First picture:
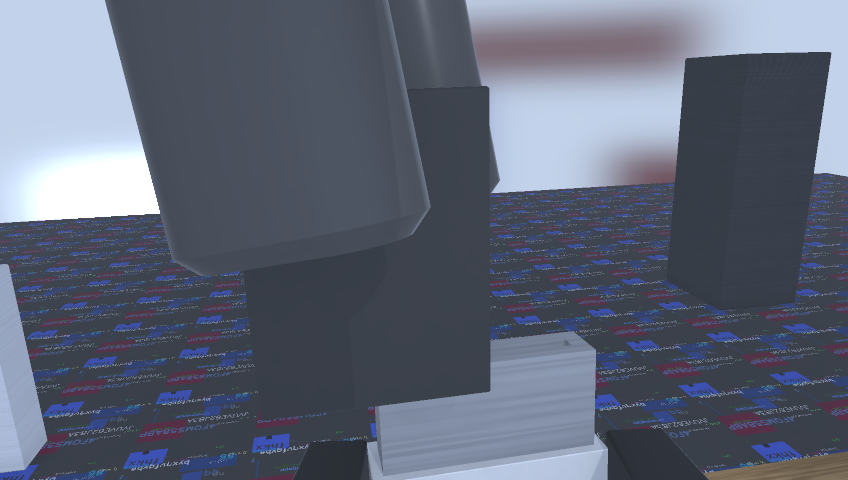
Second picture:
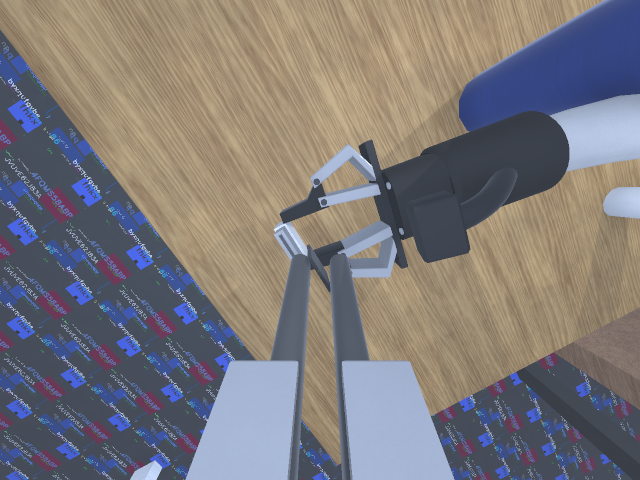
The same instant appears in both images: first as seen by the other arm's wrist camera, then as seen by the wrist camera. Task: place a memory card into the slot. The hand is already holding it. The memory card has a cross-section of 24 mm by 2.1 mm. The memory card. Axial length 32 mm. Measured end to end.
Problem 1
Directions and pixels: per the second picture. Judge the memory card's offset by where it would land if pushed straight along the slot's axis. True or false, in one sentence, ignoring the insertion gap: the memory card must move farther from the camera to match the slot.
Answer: False, it must not move farther from the camera.

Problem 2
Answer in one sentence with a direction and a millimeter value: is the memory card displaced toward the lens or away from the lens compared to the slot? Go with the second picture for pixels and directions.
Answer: It is displaced 4.3 mm away from the lens.

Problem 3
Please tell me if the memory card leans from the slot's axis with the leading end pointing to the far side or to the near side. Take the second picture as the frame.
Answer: Far side

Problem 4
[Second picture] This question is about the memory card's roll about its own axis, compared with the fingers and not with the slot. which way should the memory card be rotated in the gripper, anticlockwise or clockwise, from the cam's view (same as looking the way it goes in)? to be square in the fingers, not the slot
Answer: clockwise

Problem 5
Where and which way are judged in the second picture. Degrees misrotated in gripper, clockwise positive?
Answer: -30°

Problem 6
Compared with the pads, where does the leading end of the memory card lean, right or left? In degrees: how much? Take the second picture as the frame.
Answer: Left, 5°

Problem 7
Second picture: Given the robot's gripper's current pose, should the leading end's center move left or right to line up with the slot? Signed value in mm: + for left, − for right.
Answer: 19.8

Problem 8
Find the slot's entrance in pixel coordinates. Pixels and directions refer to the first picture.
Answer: (482, 352)

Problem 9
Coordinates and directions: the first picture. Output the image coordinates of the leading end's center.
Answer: (378, 401)

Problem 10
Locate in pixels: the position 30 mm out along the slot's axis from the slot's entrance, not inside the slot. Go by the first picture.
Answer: (477, 122)

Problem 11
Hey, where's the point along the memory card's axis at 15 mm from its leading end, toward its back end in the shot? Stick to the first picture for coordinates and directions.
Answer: (370, 267)

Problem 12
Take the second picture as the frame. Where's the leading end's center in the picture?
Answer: (316, 258)

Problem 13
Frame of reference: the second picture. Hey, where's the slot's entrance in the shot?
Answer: (289, 249)

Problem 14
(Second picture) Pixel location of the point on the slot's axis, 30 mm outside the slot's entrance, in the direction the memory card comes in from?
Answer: (284, 264)

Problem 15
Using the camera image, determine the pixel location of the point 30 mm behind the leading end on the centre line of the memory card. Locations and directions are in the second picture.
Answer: (320, 274)

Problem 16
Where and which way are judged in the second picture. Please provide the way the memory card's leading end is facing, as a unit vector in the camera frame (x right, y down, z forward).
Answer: [-0.08, -0.23, 0.97]

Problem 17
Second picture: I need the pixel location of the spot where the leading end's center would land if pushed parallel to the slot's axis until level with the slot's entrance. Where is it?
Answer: (316, 257)

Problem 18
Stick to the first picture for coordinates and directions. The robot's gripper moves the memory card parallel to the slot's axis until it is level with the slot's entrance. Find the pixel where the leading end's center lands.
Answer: (379, 416)

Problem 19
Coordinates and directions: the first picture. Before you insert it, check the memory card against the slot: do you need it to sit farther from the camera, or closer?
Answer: Farther

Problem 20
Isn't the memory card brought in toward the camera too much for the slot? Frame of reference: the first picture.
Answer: Yes
